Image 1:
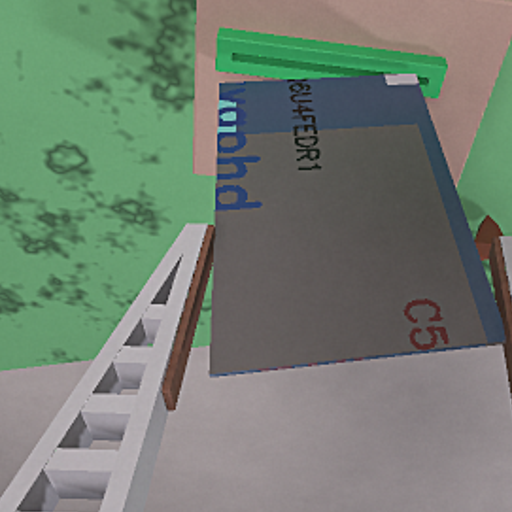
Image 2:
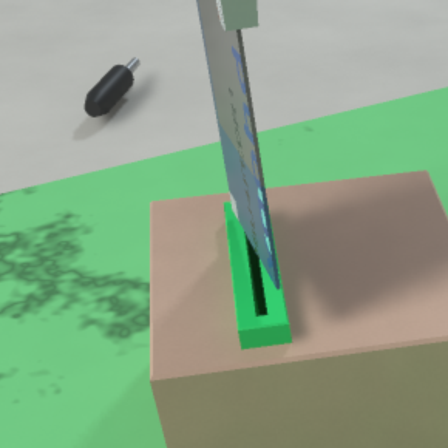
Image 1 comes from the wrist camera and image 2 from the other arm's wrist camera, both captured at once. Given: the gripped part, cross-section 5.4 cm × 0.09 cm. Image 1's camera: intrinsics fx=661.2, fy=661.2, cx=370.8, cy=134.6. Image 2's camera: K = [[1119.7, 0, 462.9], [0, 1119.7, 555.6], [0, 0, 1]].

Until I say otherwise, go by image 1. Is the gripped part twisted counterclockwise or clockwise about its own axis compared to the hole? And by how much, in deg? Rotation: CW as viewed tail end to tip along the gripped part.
Counterclockwise, 8°
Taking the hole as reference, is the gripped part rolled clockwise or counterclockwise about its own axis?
Counterclockwise
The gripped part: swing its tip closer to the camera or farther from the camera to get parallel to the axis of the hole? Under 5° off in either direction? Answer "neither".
neither
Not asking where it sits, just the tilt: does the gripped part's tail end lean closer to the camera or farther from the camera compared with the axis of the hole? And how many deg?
Farther, 1°
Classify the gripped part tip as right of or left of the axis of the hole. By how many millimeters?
Left, 4 mm
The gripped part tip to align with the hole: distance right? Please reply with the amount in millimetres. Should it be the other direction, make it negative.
4
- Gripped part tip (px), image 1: [319, 78]
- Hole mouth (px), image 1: [332, 69]
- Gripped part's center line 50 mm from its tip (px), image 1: [340, 211]
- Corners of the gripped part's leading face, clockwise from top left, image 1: [224, 82], [410, 73], [410, 75], [224, 84]
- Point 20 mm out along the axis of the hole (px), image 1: [332, 113]
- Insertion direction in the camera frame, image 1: [-0.05, -0.64, 0.77]
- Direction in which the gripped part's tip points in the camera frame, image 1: [-0.15, -0.64, 0.75]
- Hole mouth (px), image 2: [253, 256]
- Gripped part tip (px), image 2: [254, 246]
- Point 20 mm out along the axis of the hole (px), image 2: [239, 175]
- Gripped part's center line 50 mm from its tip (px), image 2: [216, 13]
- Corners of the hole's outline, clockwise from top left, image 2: [240, 206], [251, 205], [267, 315], [255, 316]
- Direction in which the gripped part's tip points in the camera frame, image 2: [0.05, 0.80, 0.60]
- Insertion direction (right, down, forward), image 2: [0.03, 0.73, 0.68]
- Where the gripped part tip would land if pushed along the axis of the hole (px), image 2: [257, 263]
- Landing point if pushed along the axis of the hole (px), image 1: [319, 70]
